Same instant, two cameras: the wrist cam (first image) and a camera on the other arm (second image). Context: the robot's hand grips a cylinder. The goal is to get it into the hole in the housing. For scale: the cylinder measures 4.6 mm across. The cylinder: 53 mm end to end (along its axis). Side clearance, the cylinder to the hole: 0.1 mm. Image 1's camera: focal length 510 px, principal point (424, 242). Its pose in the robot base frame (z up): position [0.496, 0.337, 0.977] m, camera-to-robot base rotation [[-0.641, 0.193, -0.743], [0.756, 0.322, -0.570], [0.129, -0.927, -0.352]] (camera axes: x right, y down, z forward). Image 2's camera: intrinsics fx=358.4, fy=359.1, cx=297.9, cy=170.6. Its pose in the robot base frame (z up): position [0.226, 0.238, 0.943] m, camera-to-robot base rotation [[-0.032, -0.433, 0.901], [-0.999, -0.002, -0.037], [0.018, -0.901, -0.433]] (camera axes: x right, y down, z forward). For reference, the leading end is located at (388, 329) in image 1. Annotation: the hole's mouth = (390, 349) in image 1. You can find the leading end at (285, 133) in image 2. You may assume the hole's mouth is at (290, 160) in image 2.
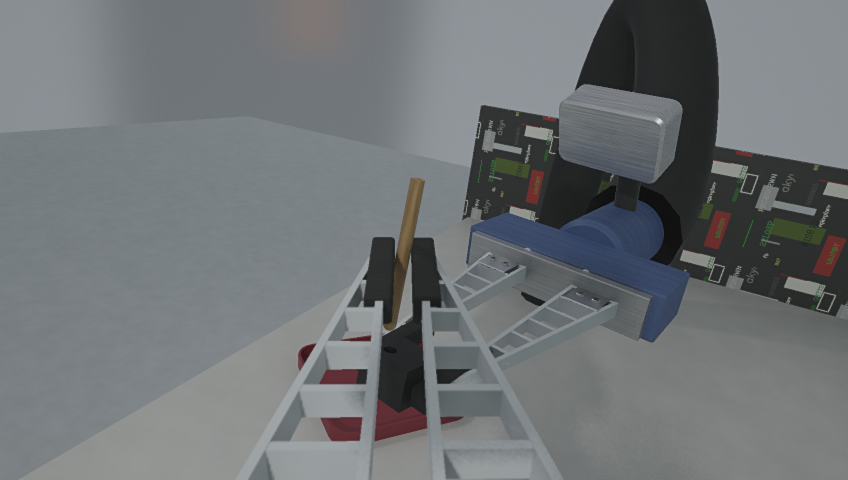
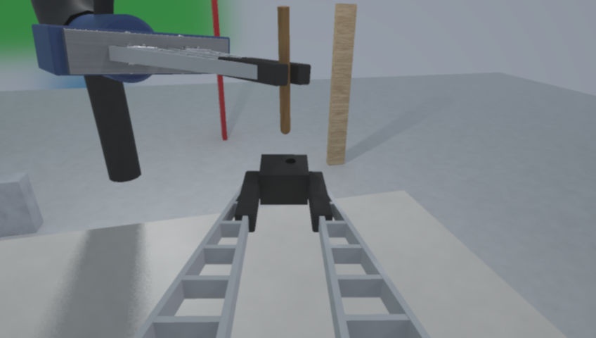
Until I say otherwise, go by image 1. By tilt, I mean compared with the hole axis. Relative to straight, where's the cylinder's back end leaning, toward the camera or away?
It's leaning toward the camera.

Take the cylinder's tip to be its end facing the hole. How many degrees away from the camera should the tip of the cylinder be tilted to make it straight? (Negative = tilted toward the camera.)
-1.9°

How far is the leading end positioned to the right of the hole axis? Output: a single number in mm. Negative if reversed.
-1.9

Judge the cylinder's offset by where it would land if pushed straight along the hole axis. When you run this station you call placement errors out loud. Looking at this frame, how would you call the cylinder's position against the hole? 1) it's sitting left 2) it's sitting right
1

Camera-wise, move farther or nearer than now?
Farther

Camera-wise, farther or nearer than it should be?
Nearer
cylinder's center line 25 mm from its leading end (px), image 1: (401, 262)
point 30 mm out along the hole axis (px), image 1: (405, 271)
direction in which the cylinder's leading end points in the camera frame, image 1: [-0.19, 0.93, 0.30]
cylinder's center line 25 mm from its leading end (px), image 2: (284, 79)
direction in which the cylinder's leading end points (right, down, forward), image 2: [0.00, 0.86, 0.50]
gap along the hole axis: 10.6 mm
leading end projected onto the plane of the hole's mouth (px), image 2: (285, 154)
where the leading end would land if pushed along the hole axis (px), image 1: (383, 357)
